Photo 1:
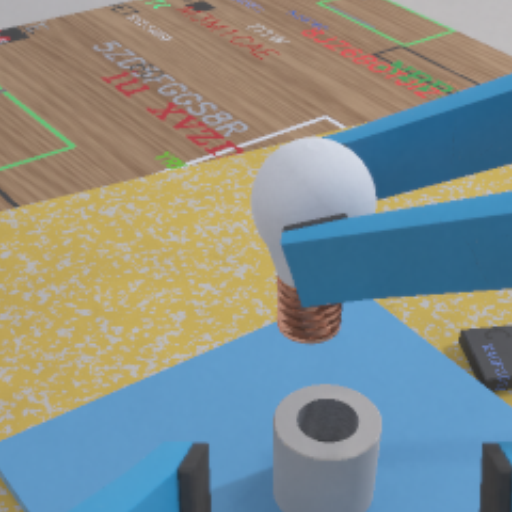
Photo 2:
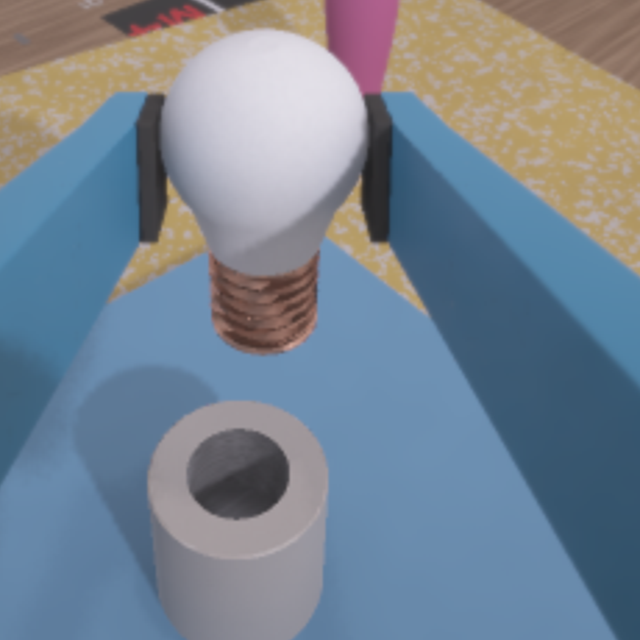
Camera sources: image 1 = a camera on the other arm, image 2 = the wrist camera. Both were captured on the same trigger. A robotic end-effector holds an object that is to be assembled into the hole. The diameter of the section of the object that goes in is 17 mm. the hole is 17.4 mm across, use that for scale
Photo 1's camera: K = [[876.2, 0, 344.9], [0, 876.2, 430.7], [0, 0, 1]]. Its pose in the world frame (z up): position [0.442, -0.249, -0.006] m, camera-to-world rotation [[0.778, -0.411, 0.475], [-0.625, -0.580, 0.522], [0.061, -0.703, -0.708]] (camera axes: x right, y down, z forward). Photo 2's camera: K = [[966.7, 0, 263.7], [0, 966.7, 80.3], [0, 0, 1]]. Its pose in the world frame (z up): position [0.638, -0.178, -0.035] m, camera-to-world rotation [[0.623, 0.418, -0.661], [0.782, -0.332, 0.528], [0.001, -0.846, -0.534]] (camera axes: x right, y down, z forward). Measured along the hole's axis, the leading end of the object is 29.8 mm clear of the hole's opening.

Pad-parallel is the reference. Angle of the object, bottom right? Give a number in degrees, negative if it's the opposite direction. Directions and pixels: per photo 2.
0
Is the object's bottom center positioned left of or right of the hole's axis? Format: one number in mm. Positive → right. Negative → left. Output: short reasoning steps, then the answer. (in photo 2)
Bottom at x=263, y=317, hole at x=238, y=472
Gap along the axis ≈ 29.8 mm
Pushed straight in, it lands at x=263, y=440
Its miss has a component of 26.0 px right
Scale that way ≈ 5.86 px/mm
Offset = 26.0 / 5.86 = 4.4 mm
Answer: 4.4
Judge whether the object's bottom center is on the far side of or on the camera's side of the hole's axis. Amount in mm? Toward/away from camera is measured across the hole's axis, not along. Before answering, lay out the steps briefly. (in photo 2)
Photo 2: bottom at x=263, y=317, hole at x=238, y=472
Photo 1: bottom at x=308, y=325, hole at x=328, y=420
Let g be the gap along the axis, d the offset away from photo 2's camera, and s the offset to the right in photo 2
s ≈ 4.4 mm
In photo 2 it looks 22.4 mm out along the axis: 0.58 g + 0.81 d - 0.02 s = 22.4
In photo 1 it looks 24.1 mm out along the axis: 0.71 g - 0.04 d + 0.7 s = 24.1
Solving: g = 30.0 mm, d = 6.3 mm
Answer: 6.3 mm to the far side
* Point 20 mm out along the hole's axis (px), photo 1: x=331, y=365
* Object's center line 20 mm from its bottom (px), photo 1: x=311, y=259
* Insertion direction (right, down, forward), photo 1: [-0.06, 0.70, 0.71]
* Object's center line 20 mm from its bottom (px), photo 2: x=264, y=219
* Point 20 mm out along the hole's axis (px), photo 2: x=236, y=392
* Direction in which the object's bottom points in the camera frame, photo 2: [0.00, 0.85, 0.53]
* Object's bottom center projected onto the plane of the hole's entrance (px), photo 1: x=305, y=408
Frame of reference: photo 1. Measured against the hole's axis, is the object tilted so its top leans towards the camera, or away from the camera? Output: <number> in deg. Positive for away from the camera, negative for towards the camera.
0
